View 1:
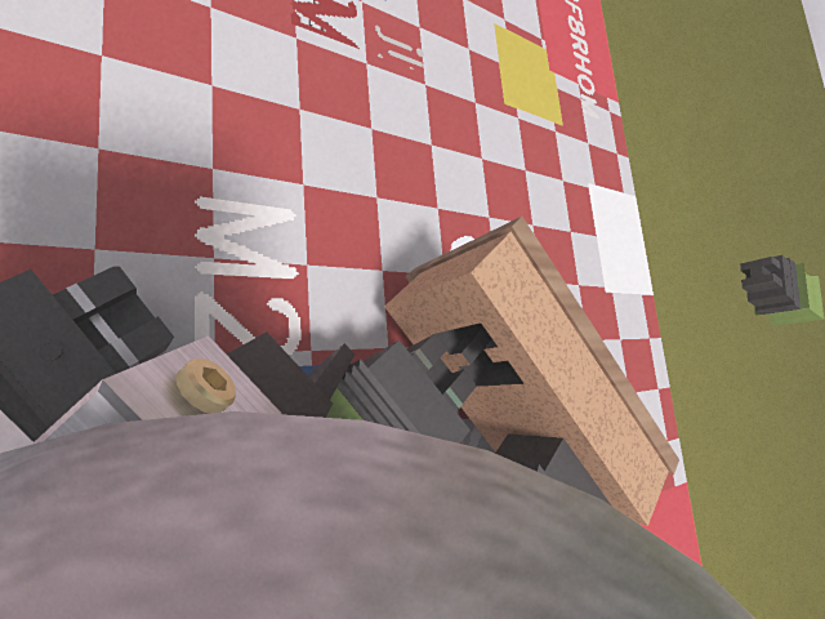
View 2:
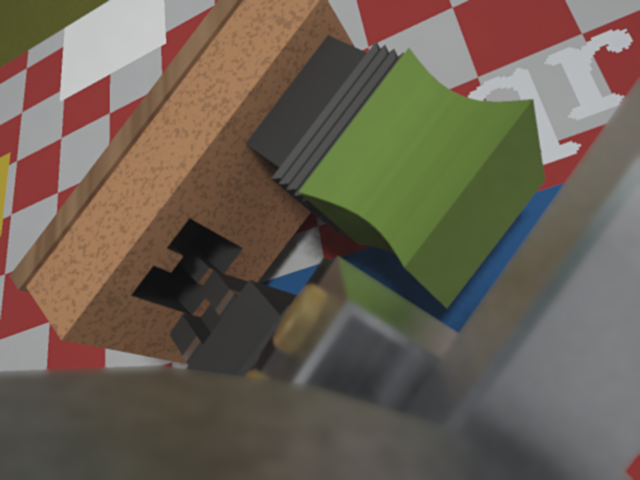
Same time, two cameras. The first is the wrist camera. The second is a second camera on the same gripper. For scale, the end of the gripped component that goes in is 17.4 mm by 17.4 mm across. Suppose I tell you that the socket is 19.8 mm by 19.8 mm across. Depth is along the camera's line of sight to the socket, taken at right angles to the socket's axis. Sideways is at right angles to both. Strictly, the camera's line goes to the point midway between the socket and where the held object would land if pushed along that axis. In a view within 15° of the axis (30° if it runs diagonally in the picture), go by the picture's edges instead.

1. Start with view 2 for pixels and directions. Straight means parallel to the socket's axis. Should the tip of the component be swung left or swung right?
It should be swung left.
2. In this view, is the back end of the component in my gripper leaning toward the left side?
Yes
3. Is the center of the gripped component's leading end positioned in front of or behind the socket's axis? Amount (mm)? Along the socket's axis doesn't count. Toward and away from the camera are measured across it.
8.4 mm behind
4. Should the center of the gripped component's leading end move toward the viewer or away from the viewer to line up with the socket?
toward
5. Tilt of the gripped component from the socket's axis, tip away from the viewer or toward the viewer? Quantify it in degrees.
4° away
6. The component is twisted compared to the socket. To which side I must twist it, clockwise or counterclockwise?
Clockwise
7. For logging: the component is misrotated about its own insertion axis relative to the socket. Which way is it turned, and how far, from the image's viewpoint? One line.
counterclockwise 7 degrees
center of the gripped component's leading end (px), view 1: [438, 366]
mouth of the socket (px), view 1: [476, 357]
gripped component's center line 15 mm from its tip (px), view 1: [404, 402]
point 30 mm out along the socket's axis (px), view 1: [407, 442]
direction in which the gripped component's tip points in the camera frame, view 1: [0.60, -0.52, 0.61]
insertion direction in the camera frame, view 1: [0.61, -0.59, 0.53]
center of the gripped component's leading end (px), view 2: [219, 308]
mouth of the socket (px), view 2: [190, 270]
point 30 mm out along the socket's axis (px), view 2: [277, 357]
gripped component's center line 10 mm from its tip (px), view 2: [241, 336]
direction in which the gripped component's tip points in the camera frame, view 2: [-0.58, -0.54, 0.61]
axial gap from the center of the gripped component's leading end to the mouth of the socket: 6.7 mm
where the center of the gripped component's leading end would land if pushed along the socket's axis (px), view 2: [203, 291]
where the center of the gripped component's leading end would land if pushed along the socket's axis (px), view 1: [451, 350]
